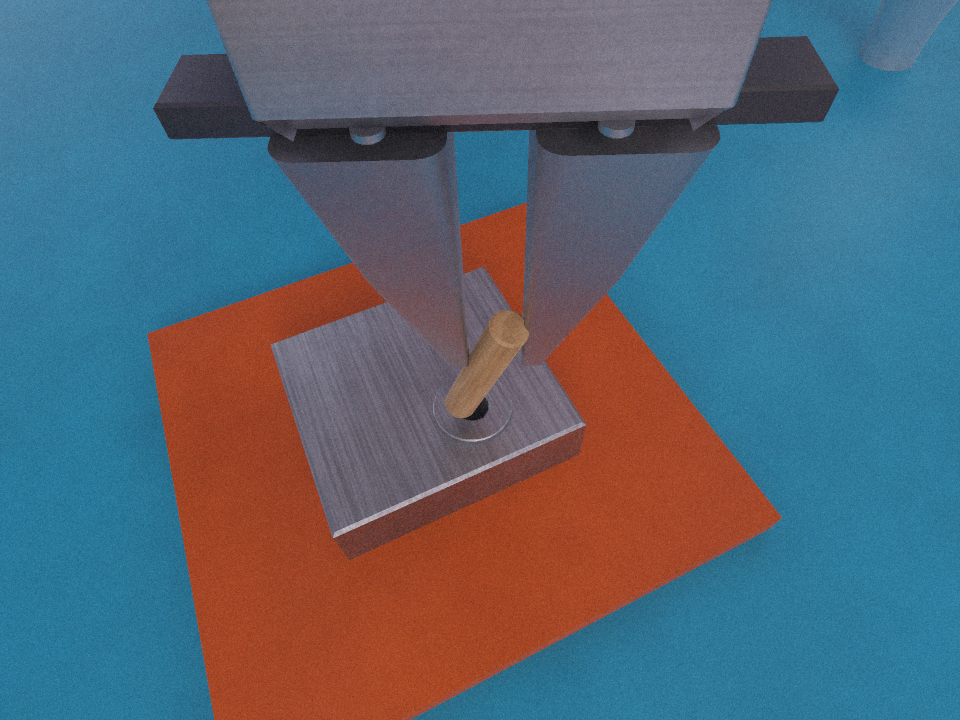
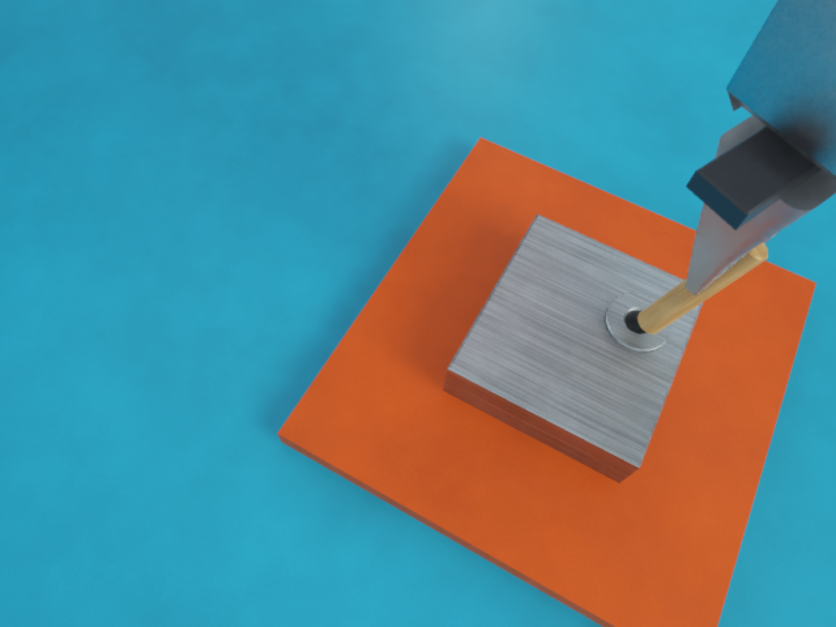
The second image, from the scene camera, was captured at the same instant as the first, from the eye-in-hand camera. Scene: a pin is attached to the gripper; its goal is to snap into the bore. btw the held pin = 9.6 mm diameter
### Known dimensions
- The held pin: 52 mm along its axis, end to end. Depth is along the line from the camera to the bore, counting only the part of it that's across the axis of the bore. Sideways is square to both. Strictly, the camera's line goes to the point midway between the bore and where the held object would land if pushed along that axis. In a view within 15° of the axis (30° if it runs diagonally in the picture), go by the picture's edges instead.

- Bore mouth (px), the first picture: (472, 404)
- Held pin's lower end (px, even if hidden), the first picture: (460, 403)
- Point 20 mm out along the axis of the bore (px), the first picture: (469, 370)
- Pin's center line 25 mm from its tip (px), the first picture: (480, 372)
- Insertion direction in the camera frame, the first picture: [0.03, 0.56, 0.82]
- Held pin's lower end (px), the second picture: (647, 323)
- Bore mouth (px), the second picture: (638, 320)
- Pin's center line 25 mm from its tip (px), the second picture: (695, 290)
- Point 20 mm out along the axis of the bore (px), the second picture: (657, 294)
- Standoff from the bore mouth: 7.8 mm
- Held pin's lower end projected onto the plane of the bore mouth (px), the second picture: (640, 333)
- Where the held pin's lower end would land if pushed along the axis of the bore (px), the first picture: (461, 416)

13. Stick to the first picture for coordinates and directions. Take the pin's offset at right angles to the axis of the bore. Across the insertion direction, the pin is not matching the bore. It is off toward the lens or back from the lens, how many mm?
Toward the lens, 3.7 mm.

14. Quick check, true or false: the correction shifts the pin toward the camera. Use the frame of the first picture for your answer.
False

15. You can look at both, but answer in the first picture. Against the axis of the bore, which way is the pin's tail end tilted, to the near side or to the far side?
Near side

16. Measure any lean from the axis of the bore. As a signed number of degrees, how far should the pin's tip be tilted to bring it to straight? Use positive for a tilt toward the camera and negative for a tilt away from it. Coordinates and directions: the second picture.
-13.6°

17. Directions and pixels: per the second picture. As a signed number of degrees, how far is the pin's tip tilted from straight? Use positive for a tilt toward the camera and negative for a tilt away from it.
+13.6°
